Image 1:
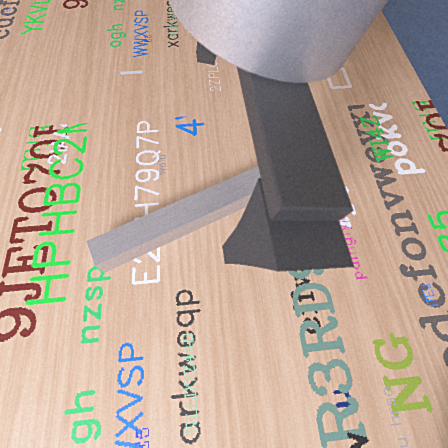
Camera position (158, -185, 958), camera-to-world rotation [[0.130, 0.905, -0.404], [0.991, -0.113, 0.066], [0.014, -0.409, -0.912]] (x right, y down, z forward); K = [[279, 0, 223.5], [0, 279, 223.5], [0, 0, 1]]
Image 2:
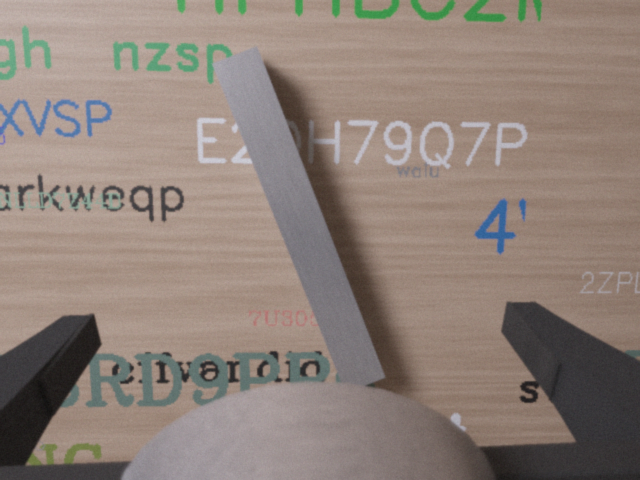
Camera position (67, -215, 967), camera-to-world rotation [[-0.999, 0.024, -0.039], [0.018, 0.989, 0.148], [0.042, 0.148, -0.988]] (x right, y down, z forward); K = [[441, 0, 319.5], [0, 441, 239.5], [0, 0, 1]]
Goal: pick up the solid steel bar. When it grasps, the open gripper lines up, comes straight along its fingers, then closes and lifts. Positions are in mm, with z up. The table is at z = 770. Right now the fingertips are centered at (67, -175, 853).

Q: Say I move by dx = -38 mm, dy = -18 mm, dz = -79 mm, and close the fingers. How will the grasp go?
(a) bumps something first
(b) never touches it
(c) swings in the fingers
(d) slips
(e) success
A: e

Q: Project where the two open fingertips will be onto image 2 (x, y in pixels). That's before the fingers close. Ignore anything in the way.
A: (266, 224) and (509, 218)
